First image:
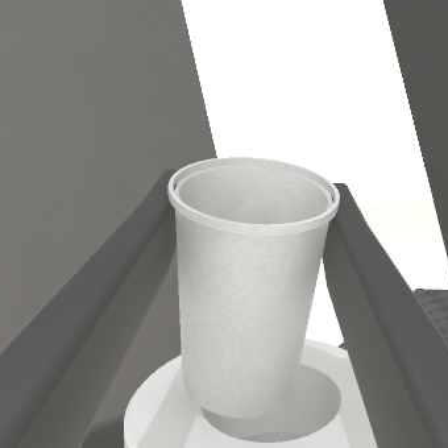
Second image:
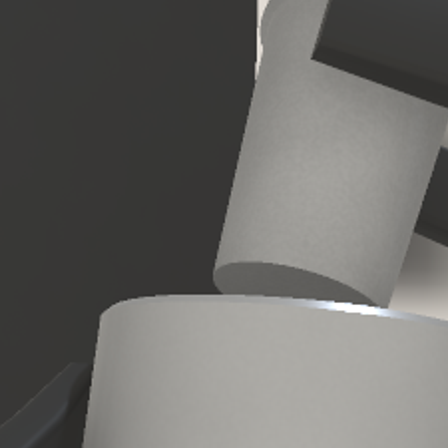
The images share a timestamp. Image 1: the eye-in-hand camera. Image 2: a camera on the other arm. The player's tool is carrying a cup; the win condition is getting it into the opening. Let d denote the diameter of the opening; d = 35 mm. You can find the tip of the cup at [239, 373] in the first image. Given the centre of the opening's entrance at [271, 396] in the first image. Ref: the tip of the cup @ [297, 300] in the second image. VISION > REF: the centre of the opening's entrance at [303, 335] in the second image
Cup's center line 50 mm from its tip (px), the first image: [254, 191]
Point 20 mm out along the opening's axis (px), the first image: [267, 318]
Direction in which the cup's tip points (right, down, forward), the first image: [-0.08, 0.97, 0.23]
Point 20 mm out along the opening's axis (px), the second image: [313, 223]
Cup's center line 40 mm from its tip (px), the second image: [352, 98]
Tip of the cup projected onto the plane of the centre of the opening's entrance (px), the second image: [295, 327]
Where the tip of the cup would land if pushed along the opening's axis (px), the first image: [240, 390]
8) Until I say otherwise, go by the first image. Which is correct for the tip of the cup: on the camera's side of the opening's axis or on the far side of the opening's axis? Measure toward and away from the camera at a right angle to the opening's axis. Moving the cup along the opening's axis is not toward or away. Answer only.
Far side
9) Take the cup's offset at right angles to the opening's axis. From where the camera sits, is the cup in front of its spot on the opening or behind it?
behind
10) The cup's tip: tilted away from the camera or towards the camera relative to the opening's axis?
Away
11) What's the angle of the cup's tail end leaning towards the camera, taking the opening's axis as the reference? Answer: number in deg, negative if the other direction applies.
11
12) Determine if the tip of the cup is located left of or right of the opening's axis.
Left
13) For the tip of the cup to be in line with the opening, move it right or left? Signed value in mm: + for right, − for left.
7.7
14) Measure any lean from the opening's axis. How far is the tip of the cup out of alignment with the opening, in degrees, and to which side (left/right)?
6 degrees, left
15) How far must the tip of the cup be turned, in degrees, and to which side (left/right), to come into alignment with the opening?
6 degrees, right
